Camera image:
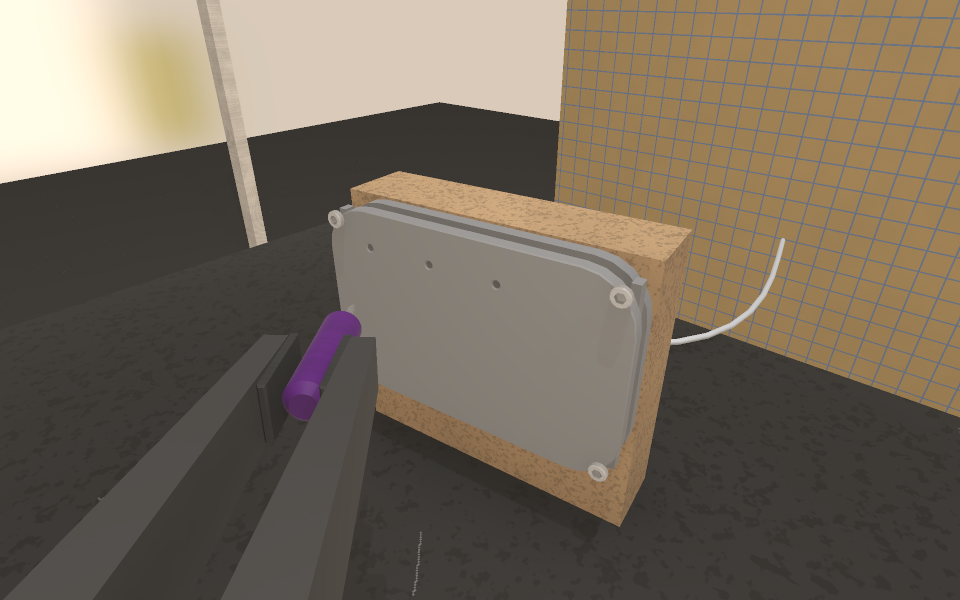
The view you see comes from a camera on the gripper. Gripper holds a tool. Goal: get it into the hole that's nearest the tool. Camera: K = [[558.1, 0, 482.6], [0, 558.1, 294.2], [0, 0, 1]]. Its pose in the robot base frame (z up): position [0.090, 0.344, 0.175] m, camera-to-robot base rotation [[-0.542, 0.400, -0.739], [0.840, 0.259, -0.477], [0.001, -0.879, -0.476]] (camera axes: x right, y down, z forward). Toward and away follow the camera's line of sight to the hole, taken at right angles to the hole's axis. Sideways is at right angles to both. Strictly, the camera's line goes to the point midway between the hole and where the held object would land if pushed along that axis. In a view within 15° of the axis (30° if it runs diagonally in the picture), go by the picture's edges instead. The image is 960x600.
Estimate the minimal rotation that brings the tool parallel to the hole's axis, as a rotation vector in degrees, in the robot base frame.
[0, 5, -33]
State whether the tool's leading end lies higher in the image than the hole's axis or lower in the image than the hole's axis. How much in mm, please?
higher, 1.1 mm
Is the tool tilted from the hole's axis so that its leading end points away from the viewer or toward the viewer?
away
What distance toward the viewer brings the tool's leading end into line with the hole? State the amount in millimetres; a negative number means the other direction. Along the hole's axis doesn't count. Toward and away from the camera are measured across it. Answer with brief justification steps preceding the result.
Leading end at (353, 304), hole at (428, 265)
Gap along the axis ≈ 33.0 mm
Pushed straight in, it lands at (423, 264)
Its miss has a component of 3.6 px away from the viewer
Scale that way ≈ 2.08 px/mm
Offset = 3.6 / 2.08 = 1.7 mm
Answer: +1.7
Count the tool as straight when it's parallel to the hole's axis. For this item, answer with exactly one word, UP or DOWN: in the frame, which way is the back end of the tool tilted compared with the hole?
DOWN
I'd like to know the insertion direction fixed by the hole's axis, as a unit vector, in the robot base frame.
[-1.00, 0.00, 0.00]
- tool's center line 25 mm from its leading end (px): (333, 345)
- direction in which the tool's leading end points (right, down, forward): [-0.01, -0.40, 0.92]
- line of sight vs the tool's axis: 28°
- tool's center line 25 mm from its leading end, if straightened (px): (285, 344)
